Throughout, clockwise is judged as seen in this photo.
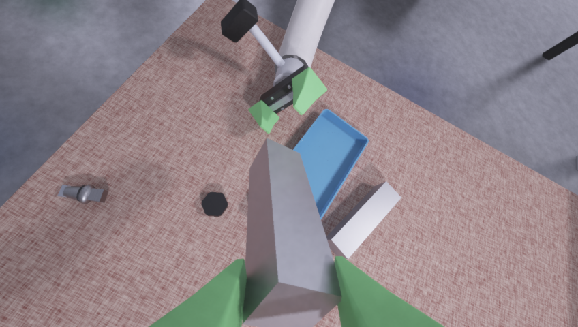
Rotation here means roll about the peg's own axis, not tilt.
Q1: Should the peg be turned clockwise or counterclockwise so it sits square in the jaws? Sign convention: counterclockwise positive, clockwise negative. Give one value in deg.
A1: 31
